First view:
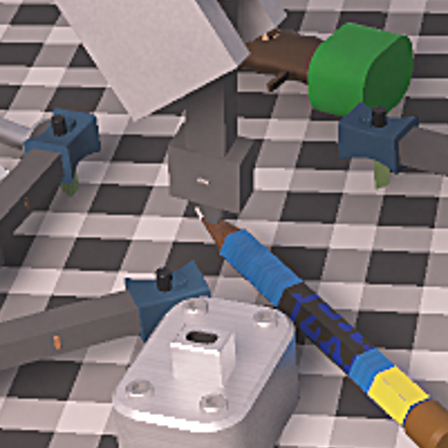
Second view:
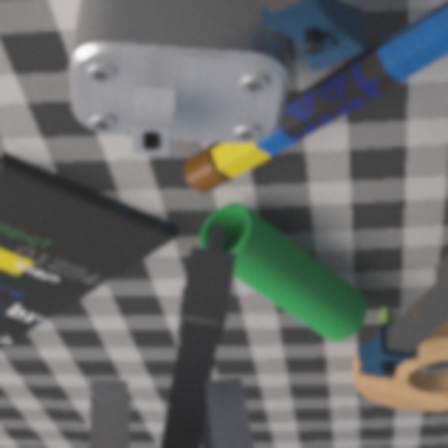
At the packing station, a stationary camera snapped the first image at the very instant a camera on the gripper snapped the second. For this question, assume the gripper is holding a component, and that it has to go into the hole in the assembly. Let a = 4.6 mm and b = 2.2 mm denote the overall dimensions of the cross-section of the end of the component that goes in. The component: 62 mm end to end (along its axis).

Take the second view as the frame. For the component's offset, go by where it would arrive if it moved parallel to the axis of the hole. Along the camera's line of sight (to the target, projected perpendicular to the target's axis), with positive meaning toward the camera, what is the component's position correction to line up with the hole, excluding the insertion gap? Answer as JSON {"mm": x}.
{"mm": -1.1}
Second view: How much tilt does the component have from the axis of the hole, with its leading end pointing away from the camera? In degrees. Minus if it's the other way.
-7
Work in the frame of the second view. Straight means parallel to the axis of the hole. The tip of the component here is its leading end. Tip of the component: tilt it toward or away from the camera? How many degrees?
Away, 7°
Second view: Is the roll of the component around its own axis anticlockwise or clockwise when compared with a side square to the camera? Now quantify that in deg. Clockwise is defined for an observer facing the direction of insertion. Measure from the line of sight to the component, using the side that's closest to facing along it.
Hard to tell from this view: probably between 33 deg clockwise and 7 deg anticlockwise. I'd look again from closer, or from another side.
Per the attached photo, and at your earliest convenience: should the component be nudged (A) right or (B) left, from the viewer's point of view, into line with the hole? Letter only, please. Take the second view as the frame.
B
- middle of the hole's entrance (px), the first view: (201, 337)
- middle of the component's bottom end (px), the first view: (212, 221)
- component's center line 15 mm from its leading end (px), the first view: (211, 151)
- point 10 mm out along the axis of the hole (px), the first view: (196, 289)
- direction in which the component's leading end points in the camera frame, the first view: [-0.03, 0.67, 0.74]
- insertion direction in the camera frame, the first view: [0.05, 0.77, 0.63]
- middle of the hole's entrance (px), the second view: (151, 141)
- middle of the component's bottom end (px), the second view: (218, 227)
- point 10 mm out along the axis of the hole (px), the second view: (147, 193)
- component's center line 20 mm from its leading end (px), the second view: (197, 351)
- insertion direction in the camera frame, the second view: [0.06, -0.75, 0.66]
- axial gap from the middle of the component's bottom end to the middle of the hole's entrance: 15.9 mm
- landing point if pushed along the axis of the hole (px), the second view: (222, 141)
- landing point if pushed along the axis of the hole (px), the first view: (220, 298)
